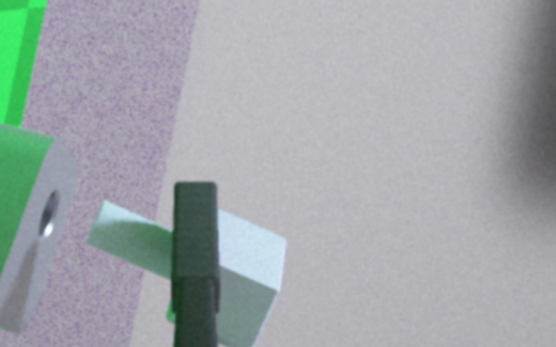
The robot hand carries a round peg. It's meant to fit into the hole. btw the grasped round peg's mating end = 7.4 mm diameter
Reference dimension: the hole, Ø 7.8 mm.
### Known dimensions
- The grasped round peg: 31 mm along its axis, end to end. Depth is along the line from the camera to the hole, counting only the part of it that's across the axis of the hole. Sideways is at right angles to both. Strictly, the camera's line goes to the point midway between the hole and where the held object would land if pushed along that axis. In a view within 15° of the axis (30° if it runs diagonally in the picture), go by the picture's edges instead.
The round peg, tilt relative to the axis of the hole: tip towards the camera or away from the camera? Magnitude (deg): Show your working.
If it were straight, the round peg would be seen about 77° from end-on
It's seen about 93° from end-on
Its rear end leans 93 - 77 = 16° away from the camera, so its tip points towards the camera
Final answer: Towards, 16°
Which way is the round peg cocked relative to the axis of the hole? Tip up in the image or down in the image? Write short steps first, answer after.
Tip at (95, 221)
30 mm back along its center line: (256, 293)
If it were straight, that would be at (269, 270)
The difference has a component of 26.0 px down in the image
At about 6.49 px/mm, that's 26.0 / 6.49 = 4.0 mm
Its rear end leans asin(4.0 / 30) = 8° that way, so its tip points up in the image
Final answer: Up
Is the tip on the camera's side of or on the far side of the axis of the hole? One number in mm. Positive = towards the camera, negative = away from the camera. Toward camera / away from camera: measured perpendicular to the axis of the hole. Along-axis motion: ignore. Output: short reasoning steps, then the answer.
Tip at (95, 221), hole at (49, 215)
Gap along the axis ≈ 9.4 mm
Pushed straight in, it lands at (44, 207)
Its miss has a component of 7.4 px towards the camera
Scale that way ≈ 1.59 px/mm
Offset = 7.4 / 1.59 = 4.7 mm
Final answer: 4.7
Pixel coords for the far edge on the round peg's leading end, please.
(94, 220)
